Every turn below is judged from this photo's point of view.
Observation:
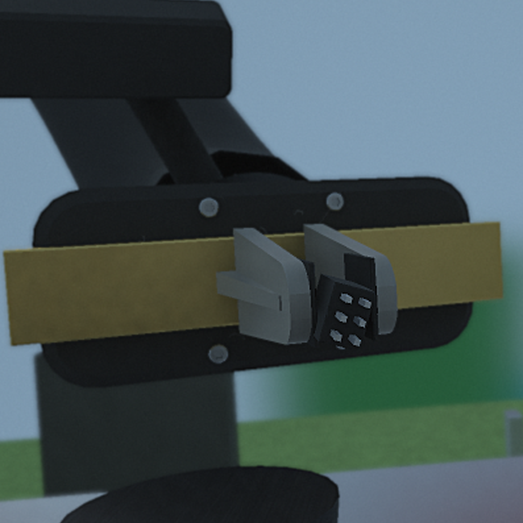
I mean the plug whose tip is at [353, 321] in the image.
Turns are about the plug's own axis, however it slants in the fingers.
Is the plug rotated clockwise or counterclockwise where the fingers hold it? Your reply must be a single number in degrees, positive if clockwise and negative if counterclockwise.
+19
